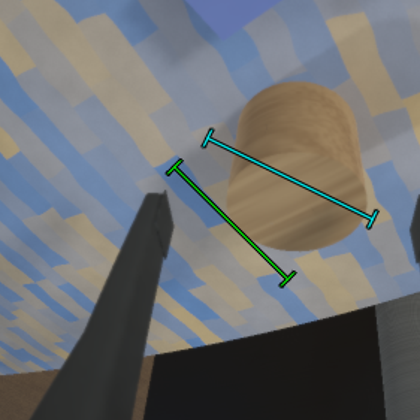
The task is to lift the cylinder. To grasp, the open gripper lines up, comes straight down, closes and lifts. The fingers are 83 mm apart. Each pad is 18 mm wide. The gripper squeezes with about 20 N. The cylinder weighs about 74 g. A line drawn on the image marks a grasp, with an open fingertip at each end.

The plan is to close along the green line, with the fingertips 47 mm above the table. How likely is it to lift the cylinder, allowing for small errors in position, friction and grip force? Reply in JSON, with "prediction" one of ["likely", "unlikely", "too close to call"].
{"prediction": "unlikely"}
